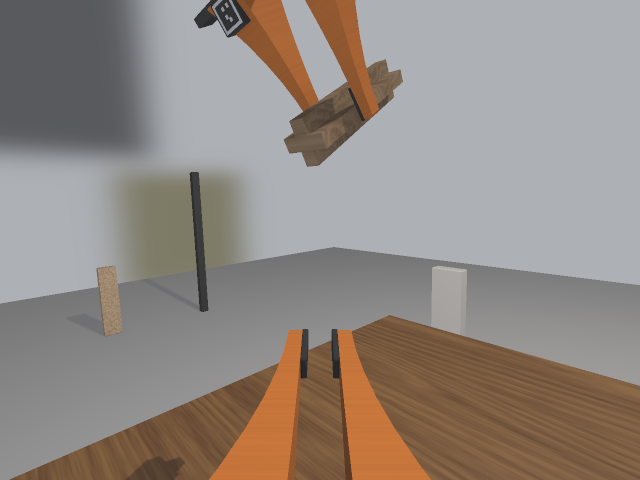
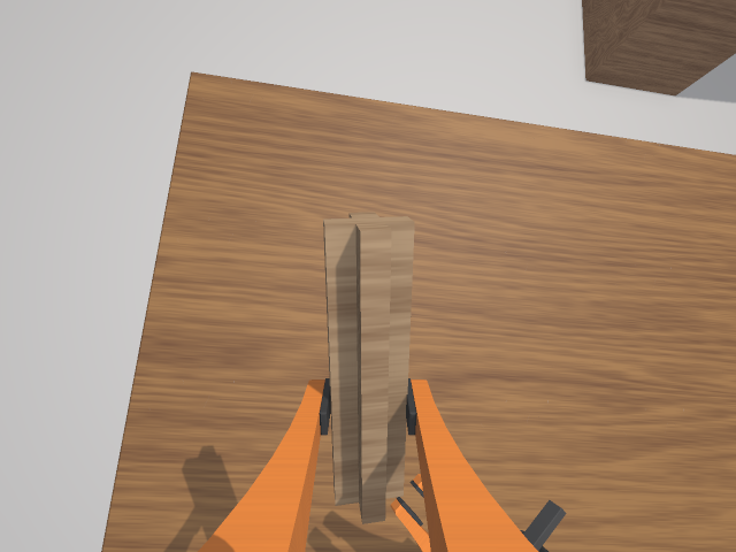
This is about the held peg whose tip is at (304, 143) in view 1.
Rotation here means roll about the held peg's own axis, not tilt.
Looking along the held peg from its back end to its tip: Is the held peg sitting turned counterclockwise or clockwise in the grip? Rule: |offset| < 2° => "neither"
Counterclockwise

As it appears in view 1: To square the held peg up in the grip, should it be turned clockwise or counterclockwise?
Counterclockwise

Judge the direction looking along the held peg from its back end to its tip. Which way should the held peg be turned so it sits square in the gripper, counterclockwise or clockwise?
Clockwise

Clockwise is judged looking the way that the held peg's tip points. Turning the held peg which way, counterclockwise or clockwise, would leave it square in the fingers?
Clockwise
